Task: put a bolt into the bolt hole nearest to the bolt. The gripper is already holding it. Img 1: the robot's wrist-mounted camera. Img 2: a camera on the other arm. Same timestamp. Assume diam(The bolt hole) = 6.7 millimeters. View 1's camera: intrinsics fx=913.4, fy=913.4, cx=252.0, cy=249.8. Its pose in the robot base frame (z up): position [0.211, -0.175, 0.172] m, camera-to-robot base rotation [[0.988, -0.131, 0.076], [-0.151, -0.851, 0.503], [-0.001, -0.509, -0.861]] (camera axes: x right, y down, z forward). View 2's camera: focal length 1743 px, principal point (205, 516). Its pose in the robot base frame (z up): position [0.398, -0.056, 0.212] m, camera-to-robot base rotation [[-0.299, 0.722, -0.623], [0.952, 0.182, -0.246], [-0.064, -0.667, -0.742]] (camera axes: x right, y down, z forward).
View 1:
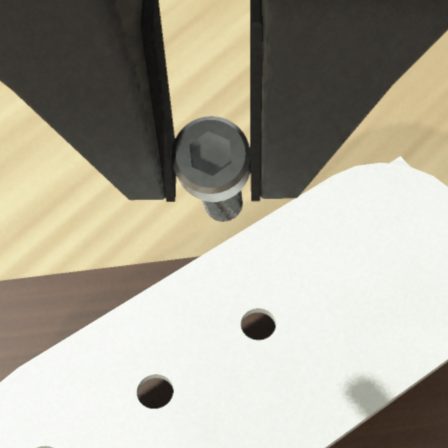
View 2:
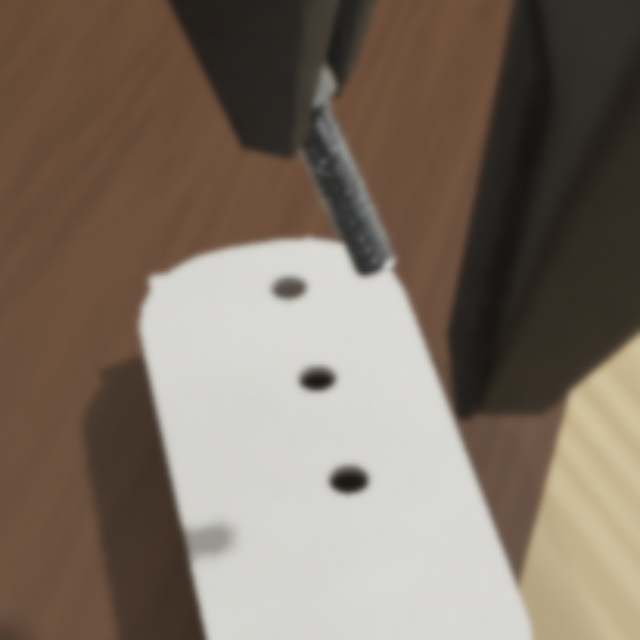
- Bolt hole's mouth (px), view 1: (258, 324)
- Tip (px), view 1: (223, 203)
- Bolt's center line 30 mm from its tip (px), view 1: (211, 157)
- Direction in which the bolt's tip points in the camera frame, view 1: [0.02, 0.13, 0.99]
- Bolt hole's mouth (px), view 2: (348, 479)
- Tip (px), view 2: (374, 266)
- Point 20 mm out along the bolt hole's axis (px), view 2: (348, 384)
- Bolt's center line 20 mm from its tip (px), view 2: (320, 141)
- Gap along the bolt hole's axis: 38.2 mm
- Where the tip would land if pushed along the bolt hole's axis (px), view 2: (372, 458)
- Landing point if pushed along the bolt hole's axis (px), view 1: (229, 316)

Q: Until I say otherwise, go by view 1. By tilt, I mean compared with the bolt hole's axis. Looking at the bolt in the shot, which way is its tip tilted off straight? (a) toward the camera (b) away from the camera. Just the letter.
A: b

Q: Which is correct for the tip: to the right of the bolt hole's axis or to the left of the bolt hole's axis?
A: Left

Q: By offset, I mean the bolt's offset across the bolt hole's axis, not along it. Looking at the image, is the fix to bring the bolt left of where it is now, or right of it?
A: The fix is to bring it right.

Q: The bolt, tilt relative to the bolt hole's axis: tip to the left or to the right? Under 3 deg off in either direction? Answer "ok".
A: ok

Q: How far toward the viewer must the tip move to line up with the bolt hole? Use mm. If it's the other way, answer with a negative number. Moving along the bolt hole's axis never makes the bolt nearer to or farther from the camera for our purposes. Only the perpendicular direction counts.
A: +1.8

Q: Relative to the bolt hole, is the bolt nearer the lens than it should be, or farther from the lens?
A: Farther

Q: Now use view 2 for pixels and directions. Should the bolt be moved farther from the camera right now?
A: No

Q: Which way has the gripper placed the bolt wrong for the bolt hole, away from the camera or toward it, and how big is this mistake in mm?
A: Away from the camera, 4.4 mm.
